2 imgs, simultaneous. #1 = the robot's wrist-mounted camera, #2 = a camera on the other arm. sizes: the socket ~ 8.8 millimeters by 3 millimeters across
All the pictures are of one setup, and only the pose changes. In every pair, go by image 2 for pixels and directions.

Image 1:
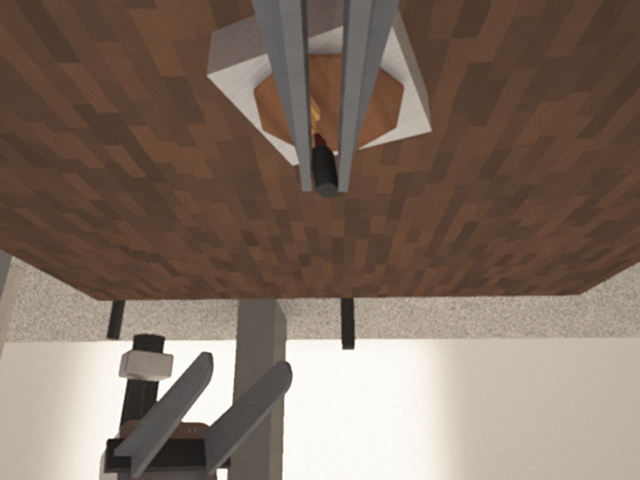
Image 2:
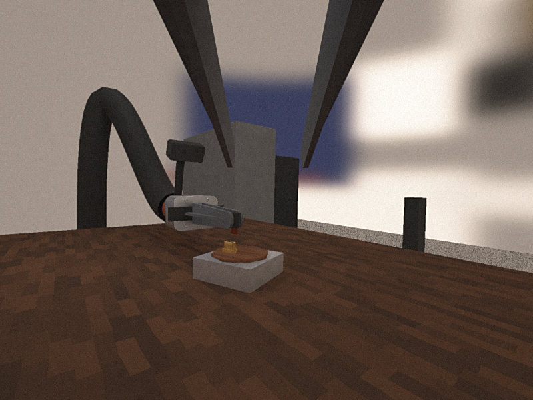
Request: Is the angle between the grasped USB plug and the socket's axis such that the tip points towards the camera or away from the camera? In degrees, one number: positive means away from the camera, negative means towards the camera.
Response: -6
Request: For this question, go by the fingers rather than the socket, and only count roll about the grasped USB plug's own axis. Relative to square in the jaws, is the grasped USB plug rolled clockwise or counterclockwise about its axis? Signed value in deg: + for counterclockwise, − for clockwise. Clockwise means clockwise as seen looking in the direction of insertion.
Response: 27

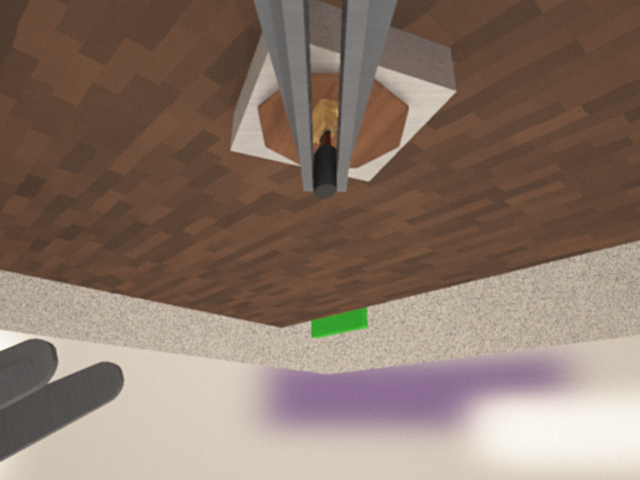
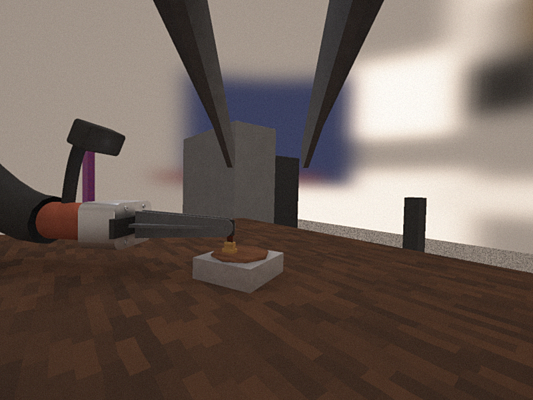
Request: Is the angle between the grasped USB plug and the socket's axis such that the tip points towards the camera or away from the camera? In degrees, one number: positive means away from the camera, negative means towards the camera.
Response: 0
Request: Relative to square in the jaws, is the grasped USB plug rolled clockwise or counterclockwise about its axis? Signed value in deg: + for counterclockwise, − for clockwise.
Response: -22

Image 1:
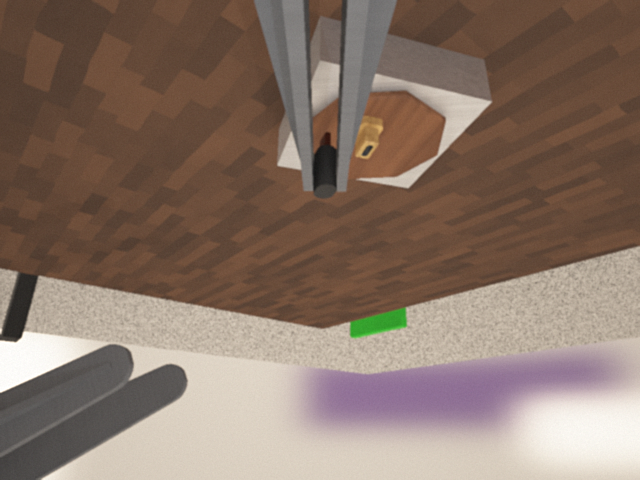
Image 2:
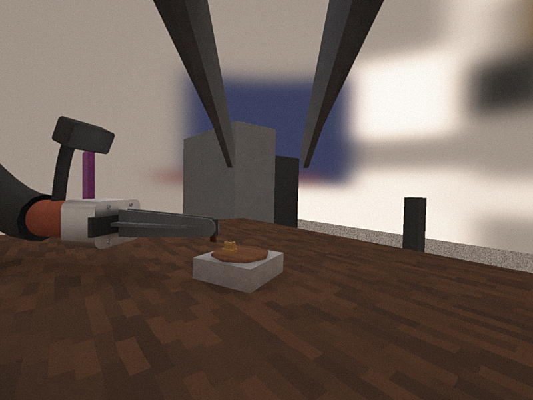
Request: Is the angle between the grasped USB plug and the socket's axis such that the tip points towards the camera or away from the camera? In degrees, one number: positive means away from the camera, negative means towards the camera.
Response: 0
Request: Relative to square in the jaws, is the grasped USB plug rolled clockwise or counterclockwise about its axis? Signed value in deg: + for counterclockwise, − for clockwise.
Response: -20

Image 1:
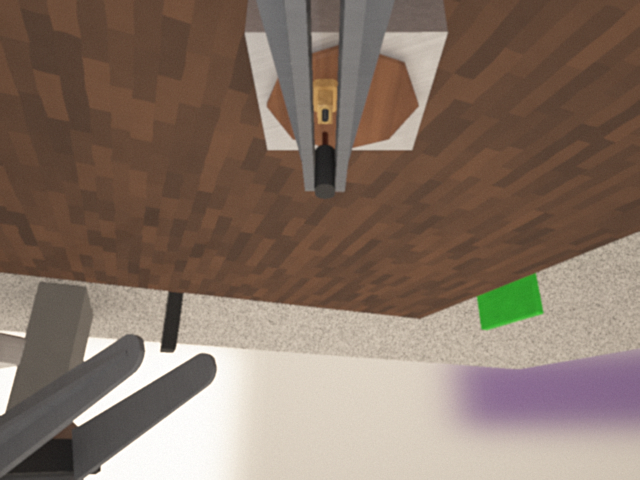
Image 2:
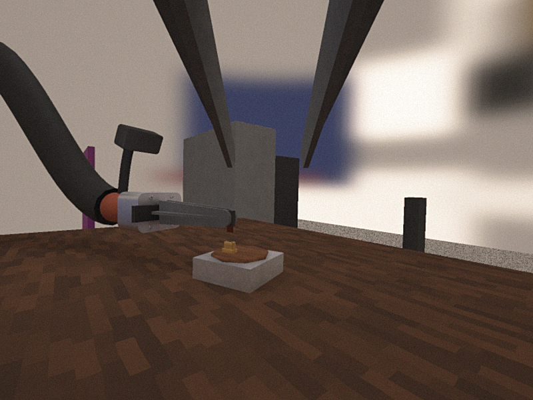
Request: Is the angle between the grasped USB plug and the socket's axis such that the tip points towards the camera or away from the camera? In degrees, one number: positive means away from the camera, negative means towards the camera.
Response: 0
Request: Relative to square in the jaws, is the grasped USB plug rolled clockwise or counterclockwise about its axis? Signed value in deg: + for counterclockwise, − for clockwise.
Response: 0

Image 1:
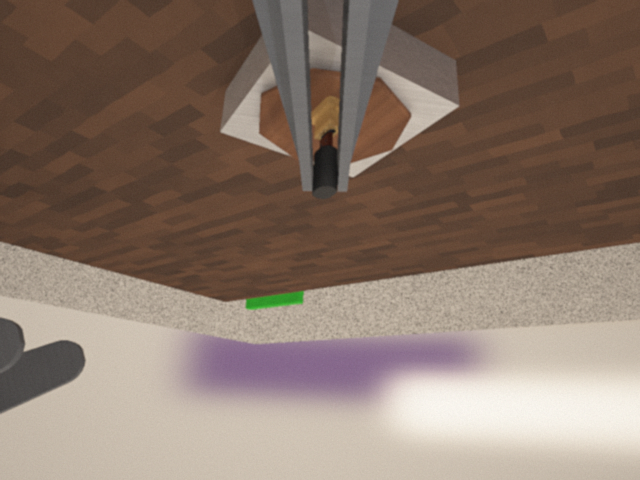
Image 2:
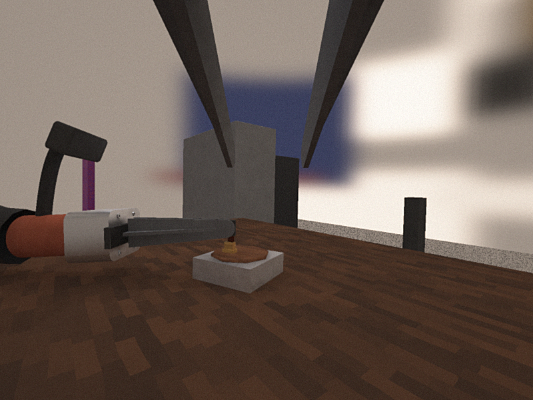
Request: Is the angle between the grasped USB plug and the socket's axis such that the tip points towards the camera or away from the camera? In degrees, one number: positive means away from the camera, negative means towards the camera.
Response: 0
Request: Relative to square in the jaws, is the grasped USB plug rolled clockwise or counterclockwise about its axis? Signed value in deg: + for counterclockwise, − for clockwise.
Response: -30

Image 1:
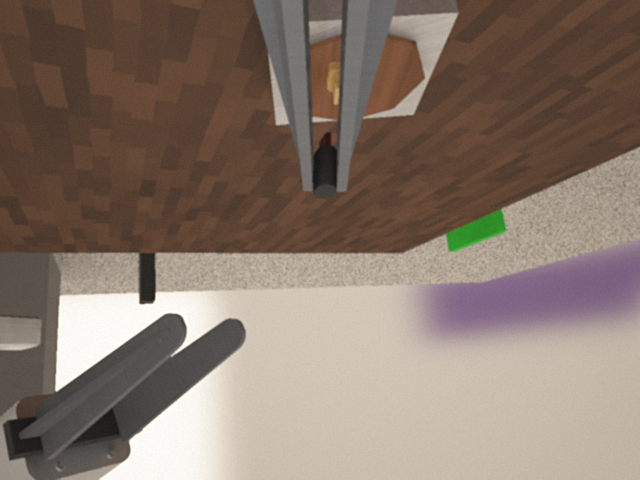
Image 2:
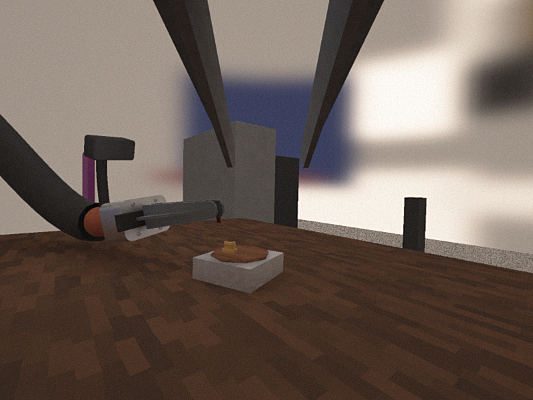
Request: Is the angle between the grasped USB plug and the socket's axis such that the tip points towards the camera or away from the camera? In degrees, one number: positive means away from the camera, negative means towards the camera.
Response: 0
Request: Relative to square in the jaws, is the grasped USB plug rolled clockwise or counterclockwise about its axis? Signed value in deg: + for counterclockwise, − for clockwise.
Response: -25
